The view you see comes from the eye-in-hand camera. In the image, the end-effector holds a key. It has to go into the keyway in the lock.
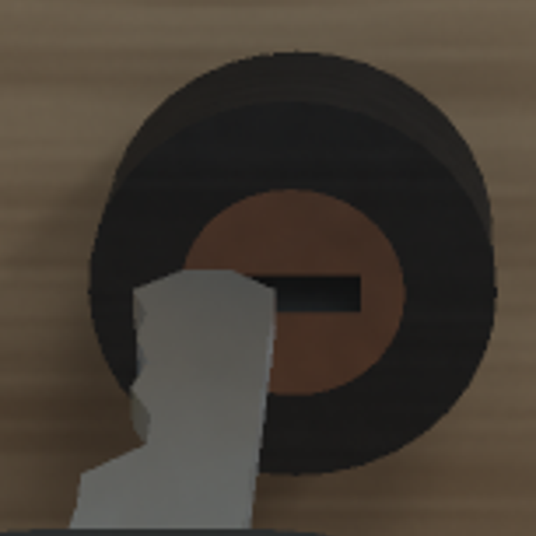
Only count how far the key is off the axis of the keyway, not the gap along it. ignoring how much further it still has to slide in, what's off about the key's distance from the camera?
it's too close

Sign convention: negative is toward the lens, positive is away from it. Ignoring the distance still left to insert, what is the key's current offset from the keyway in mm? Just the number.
-4.2

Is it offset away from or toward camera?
Toward

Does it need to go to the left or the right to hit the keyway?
right

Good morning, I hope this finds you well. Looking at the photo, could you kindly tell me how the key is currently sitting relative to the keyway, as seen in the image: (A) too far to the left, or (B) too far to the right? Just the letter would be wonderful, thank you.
A
